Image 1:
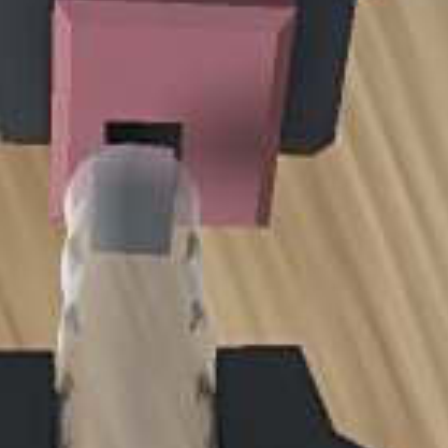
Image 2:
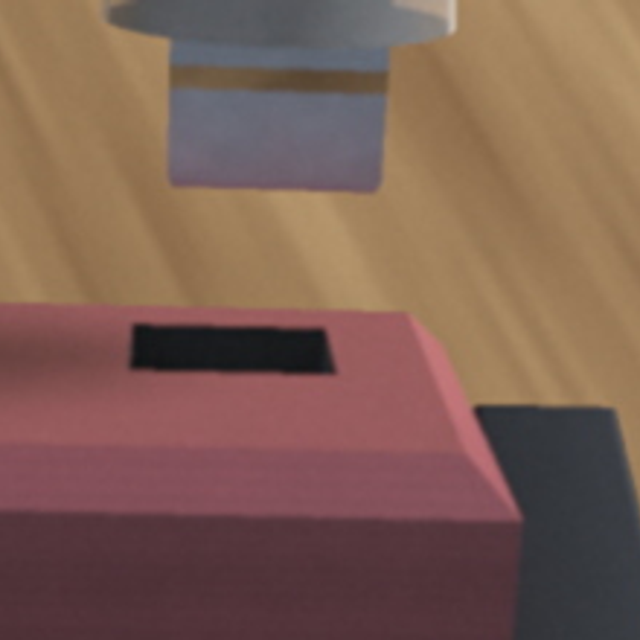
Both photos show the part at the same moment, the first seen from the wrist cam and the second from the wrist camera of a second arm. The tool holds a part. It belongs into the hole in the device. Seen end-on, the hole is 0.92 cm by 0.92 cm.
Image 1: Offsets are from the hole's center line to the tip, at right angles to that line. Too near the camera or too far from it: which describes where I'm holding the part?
Too near the camera.
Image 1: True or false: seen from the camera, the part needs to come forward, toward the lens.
False
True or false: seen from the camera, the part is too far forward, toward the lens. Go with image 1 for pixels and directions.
True
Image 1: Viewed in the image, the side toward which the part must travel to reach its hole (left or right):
Right
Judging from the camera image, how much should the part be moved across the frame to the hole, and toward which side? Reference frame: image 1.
1.4 mm toward the right
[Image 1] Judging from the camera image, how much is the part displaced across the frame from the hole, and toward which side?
1.4 mm toward the left
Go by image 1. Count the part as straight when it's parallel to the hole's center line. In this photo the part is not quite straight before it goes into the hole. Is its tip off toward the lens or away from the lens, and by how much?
Away from the lens, 2.6°
